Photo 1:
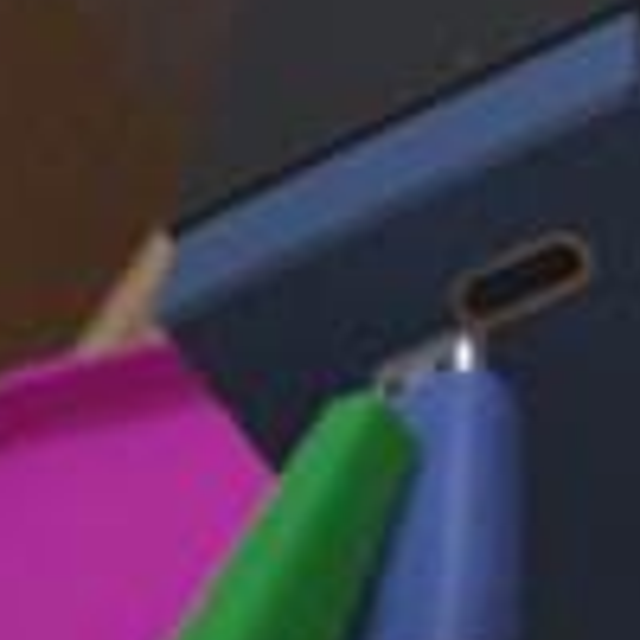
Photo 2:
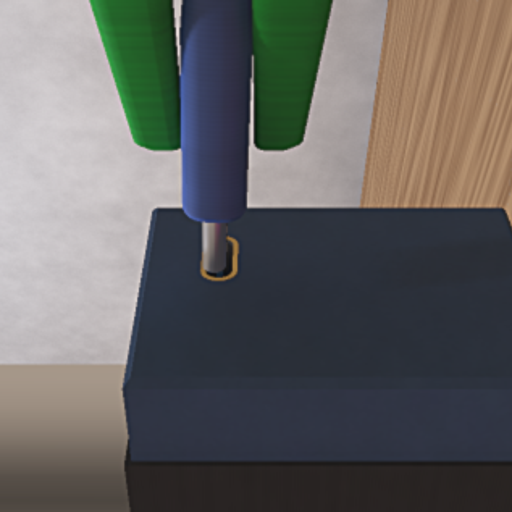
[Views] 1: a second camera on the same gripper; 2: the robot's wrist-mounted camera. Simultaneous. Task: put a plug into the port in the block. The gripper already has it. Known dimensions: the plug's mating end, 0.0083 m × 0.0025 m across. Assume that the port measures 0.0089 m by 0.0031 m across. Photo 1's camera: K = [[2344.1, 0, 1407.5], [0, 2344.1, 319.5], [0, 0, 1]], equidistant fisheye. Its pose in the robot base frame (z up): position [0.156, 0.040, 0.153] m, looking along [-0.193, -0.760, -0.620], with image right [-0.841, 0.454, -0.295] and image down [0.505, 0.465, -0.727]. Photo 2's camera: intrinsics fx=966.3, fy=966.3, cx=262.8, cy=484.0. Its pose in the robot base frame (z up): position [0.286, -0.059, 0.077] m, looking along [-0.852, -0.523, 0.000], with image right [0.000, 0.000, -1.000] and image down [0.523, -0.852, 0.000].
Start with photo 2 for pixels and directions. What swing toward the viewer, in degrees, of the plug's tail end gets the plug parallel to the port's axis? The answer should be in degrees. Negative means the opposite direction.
0
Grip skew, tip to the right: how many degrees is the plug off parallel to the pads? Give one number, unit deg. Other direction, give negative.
-3
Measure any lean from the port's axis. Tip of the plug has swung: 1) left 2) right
1
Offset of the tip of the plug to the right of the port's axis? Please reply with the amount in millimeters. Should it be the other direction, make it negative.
-0.5
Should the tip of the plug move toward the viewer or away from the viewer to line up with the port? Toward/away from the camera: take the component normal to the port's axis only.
Away
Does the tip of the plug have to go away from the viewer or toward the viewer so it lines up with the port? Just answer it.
Away
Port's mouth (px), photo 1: (521, 280)
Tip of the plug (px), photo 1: (431, 357)
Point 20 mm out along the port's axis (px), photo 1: (507, 472)
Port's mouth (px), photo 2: (219, 257)
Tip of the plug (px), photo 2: (215, 253)
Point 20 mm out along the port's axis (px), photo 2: (213, 87)
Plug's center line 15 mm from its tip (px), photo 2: (216, 120)
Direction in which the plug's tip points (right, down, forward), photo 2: [-0.04, 0.72, 0.69]
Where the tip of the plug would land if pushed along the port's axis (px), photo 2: (216, 287)
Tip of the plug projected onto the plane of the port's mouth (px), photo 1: (436, 318)
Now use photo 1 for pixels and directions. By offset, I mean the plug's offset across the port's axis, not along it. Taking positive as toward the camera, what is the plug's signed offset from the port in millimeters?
-3.7 mm
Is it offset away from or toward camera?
Away
